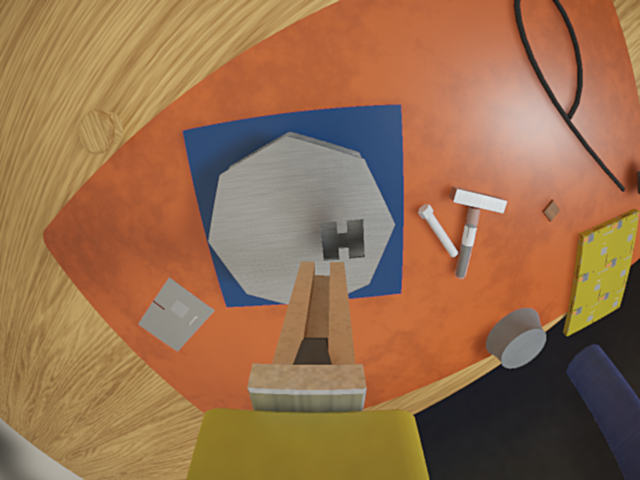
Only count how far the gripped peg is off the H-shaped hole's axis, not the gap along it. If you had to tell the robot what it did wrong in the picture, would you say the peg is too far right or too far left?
I'd say it's too far left.
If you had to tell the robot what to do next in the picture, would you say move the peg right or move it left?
I'd say move it right.
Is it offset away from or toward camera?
Away
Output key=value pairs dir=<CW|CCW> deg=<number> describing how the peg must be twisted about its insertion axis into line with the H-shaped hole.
dir=CCW deg=6
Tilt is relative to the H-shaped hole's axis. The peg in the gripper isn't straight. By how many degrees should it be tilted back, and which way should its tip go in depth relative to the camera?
11°, tip toward the camera
